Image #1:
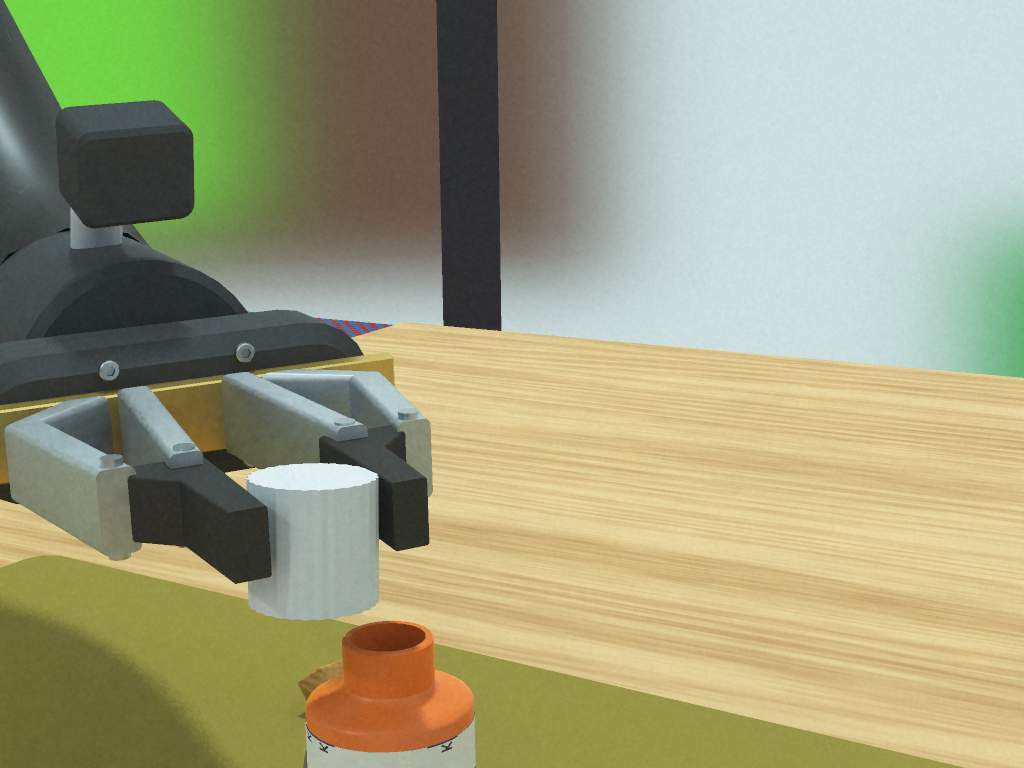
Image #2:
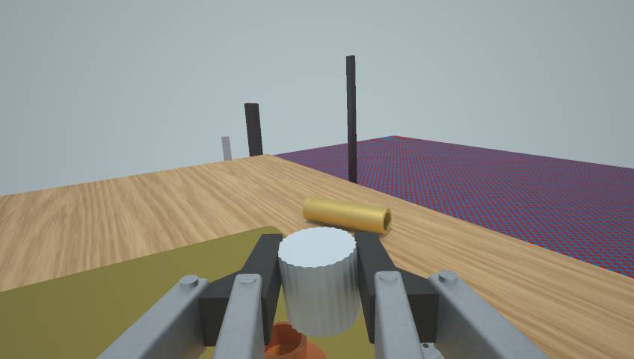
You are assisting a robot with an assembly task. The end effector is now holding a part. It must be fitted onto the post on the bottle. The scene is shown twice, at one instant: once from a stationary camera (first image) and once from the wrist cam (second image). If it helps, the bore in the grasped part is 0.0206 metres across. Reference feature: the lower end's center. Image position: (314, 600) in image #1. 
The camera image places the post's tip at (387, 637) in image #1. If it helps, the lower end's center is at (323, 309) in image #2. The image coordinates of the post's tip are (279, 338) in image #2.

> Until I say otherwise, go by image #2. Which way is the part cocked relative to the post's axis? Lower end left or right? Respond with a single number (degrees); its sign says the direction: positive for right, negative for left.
3
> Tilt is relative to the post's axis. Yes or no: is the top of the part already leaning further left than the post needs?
yes
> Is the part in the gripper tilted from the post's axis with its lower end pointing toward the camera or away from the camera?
Away
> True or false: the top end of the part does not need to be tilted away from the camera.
False
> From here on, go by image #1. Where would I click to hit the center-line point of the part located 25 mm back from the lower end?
(312, 478)
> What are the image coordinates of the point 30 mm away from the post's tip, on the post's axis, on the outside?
(383, 497)
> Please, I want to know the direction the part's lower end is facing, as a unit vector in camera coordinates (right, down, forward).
[-0.01, 0.99, 0.15]
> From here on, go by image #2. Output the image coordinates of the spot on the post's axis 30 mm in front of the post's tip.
(273, 263)
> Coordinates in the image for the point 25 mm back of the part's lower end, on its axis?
(316, 246)
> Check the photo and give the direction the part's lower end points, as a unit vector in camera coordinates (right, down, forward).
[0.10, 0.94, 0.32]
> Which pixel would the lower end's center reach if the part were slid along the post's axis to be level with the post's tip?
(324, 336)
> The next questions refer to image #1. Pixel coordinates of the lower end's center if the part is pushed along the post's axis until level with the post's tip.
(316, 652)
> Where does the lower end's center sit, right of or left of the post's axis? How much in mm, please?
Left, 15 mm
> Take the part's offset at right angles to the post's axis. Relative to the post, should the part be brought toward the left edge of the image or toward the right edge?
It should be brought toward the right edge.
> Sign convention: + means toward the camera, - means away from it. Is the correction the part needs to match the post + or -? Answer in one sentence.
The correction is -.
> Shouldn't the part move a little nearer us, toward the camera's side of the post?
No
